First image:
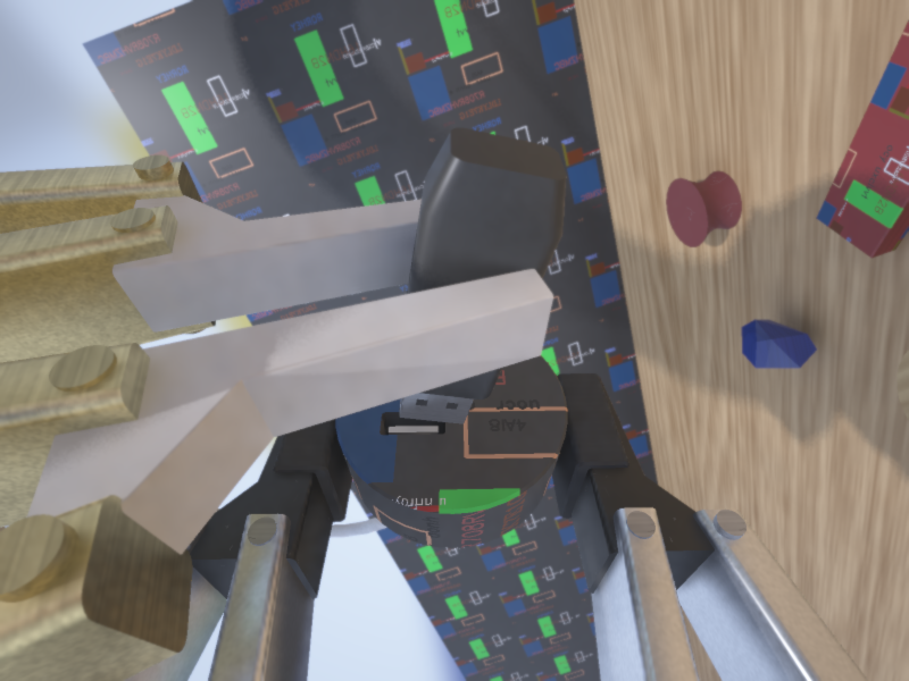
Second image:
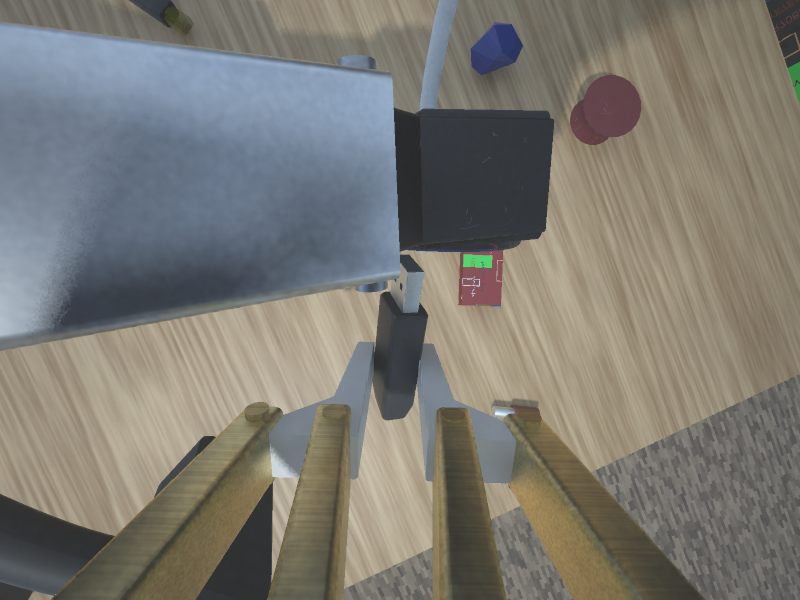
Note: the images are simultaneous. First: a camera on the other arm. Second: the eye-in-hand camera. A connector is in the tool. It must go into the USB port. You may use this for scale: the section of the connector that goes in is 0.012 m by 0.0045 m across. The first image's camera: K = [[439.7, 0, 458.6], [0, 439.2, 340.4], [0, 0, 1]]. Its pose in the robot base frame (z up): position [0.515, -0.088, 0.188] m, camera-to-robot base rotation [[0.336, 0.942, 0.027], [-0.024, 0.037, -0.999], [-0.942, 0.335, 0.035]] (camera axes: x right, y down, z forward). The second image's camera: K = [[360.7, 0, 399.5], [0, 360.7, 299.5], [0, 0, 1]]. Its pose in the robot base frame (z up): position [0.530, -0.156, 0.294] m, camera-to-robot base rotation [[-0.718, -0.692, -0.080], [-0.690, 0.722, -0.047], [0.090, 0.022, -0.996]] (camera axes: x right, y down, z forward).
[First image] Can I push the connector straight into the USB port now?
No. Tilt the connector's tail end 11° left and 3° to the far side, pivoting on its tip. Shift the connector 3.8 mm left and 1.5 mm to the far side. Then push it straight in.
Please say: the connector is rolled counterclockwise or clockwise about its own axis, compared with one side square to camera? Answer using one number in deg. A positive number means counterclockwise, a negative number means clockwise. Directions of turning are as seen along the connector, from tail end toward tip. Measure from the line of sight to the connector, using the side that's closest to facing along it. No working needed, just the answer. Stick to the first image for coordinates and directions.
12
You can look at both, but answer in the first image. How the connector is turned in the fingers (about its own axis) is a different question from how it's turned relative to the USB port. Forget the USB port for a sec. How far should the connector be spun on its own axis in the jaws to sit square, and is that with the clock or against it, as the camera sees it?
17 degrees against the clock
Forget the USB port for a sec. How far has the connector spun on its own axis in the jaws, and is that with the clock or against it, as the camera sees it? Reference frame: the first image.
17 degrees with the clock
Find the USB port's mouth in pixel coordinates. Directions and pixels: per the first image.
x=413, y=423
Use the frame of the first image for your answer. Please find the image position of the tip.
x=432, y=411
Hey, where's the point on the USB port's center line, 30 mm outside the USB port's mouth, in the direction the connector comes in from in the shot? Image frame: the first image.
x=398, y=310
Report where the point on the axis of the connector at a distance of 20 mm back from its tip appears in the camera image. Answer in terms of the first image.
x=452, y=340
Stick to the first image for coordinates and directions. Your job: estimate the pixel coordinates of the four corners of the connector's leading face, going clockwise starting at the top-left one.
x=400, y=397, x=463, y=404, x=464, y=424, x=398, y=418
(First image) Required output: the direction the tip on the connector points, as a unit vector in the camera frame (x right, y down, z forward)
[-0.20, 0.66, 0.73]
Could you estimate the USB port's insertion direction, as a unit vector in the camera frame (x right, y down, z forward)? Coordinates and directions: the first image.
[-0.01, 0.69, 0.73]
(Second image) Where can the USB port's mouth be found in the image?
x=418, y=242
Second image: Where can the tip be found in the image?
x=408, y=262
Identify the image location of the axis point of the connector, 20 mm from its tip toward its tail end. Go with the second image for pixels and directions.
x=400, y=327
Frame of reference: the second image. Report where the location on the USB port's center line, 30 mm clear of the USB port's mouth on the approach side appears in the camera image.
x=413, y=353
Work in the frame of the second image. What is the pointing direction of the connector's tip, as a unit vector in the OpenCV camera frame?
[0.11, -0.89, -0.45]
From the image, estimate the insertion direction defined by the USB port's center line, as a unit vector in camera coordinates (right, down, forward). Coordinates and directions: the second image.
[0.03, -0.96, -0.28]
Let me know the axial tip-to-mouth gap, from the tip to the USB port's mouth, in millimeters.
5.6 mm
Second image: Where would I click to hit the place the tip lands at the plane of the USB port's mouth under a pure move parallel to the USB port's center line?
x=409, y=240
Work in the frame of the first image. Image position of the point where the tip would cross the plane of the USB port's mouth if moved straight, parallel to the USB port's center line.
x=433, y=427
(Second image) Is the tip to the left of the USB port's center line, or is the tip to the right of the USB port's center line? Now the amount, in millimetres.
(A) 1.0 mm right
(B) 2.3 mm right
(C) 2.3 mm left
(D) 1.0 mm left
C
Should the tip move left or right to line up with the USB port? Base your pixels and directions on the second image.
Right
